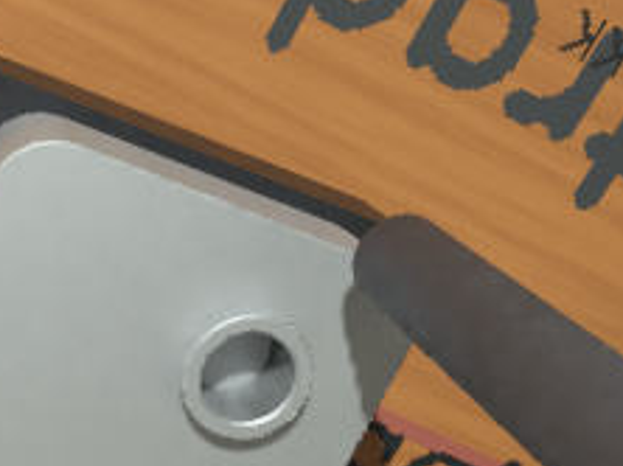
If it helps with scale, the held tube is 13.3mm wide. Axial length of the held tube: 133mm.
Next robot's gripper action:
Shift the held tube 17 mm left and 21 mm down in the image. Then guide it straight in.
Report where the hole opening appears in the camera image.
(248, 379)
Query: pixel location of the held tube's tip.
(399, 260)
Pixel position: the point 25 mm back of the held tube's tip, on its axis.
(460, 310)
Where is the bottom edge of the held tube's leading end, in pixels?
(391, 305)
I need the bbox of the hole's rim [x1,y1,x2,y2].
[201, 333, 295, 423]
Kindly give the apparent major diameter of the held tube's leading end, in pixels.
100
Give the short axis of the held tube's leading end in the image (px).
84
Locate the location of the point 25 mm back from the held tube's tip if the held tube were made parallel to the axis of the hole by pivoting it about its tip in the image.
(460, 308)
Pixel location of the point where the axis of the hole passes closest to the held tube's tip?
(261, 397)
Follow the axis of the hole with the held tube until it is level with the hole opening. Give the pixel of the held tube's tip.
(380, 246)
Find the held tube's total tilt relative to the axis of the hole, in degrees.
1
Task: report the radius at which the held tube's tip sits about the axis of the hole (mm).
27
